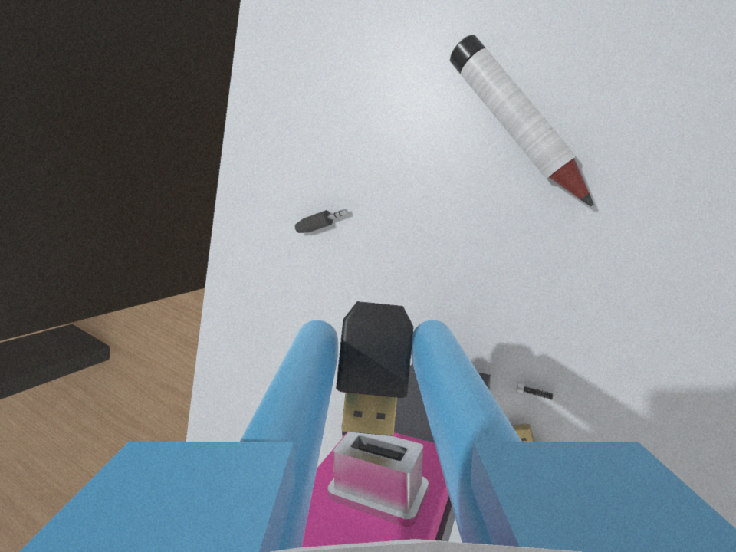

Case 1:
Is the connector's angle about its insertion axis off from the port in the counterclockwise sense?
Yes.
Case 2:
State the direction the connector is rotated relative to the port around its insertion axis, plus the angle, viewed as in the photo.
counterclockwise, 24°
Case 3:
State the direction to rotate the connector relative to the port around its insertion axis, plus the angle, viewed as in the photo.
clockwise, 24°
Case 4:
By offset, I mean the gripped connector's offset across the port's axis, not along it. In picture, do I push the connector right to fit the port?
Yes
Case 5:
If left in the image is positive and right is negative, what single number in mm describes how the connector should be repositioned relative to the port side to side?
-3.5 mm
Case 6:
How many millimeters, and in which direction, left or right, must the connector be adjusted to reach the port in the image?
3.5 mm, right
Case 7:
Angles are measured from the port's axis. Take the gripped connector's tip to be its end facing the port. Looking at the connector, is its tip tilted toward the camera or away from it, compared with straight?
toward
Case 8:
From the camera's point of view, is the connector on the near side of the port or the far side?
The far side.
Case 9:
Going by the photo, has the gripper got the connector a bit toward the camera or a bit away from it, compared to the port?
A bit away from the camera, 2.7 mm.
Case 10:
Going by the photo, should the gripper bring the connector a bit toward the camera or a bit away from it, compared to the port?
A bit toward the camera, 2.7 mm.
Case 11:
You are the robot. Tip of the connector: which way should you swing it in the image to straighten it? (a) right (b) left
a
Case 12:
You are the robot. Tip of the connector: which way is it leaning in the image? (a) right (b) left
b
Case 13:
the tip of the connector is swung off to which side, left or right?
left
